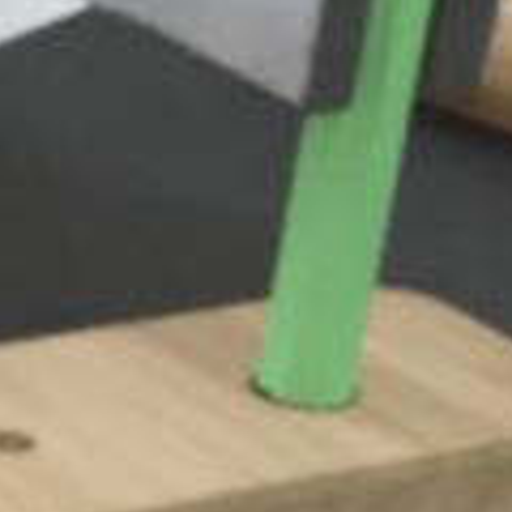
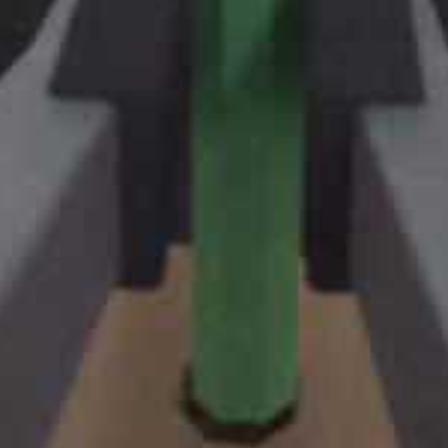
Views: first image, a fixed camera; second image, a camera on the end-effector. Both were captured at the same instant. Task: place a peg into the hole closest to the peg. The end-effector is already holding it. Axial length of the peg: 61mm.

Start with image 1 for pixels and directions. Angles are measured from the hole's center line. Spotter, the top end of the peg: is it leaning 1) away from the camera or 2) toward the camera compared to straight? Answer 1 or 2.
2
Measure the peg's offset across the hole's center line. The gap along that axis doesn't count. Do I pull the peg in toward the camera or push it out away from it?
Push it out away from the camera, 0.7 mm.
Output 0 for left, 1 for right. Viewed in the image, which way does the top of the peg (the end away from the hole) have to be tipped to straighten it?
0
